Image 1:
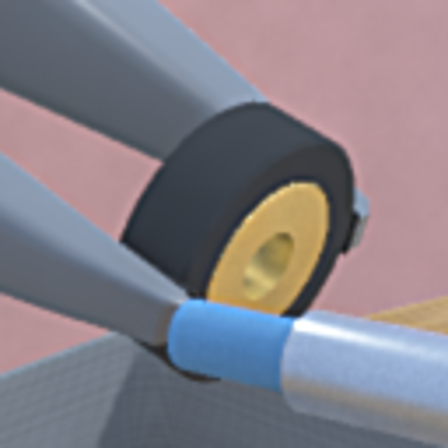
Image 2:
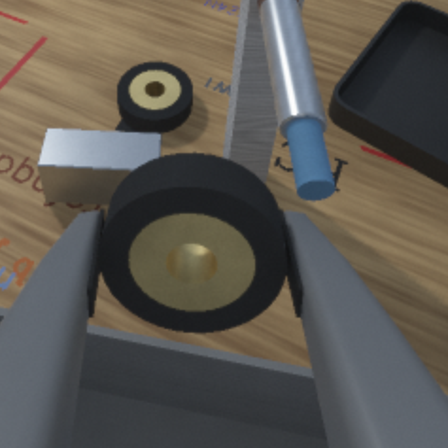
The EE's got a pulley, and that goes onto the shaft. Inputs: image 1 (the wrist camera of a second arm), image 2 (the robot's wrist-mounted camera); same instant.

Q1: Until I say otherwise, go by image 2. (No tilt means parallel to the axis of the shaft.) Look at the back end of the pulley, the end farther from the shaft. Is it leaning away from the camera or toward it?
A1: Toward it

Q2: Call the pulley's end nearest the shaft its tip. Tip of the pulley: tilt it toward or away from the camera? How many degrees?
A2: Toward, 20°

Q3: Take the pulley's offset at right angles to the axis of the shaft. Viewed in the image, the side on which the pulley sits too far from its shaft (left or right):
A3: Left
